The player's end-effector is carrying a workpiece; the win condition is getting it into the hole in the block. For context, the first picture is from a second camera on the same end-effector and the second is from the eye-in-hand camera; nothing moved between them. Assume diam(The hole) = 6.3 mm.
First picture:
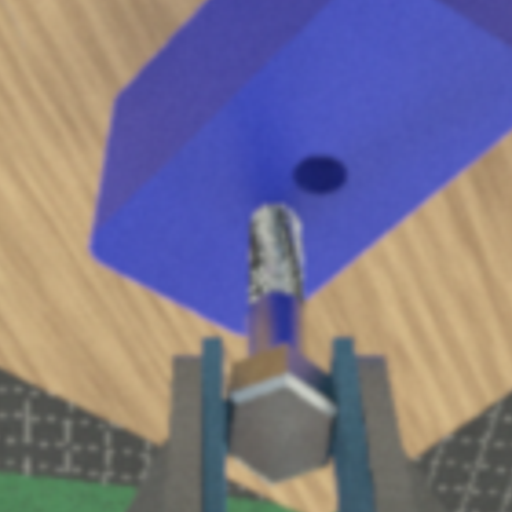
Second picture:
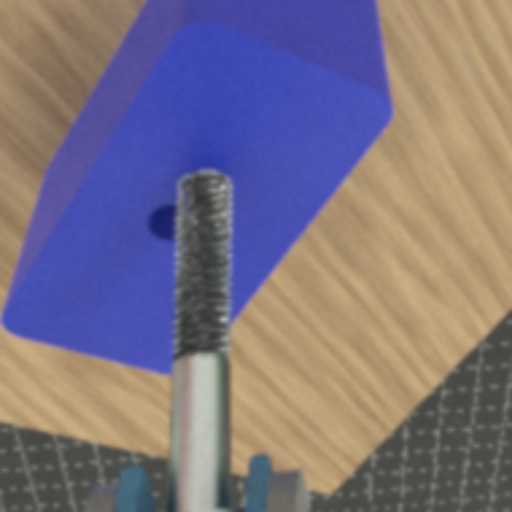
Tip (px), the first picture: (274,227)
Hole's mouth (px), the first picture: (320,175)
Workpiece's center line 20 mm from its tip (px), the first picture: (276,321)
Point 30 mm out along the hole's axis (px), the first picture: (329,418)
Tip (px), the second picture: (204,180)
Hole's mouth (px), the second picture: (174,223)
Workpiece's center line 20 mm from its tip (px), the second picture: (201,370)
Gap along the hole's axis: 1.1 mm
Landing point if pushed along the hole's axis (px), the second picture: (205,172)
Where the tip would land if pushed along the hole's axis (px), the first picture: (274,219)
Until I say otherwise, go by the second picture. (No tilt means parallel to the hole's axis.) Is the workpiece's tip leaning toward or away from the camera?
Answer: It's leaning toward the camera.
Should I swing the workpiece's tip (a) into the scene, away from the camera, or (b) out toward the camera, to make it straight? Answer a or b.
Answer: a
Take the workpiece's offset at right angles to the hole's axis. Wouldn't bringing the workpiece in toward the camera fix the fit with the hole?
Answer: No
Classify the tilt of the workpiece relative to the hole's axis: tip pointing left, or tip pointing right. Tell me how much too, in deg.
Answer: 5° left
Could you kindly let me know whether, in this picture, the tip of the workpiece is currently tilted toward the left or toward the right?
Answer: The tip is tilted toward the left.
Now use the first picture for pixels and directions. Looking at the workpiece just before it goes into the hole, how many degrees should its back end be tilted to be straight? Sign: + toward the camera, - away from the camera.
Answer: -22°
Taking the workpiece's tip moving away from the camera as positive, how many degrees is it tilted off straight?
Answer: 22°
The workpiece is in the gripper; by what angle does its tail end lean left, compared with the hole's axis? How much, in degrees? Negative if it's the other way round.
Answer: -1
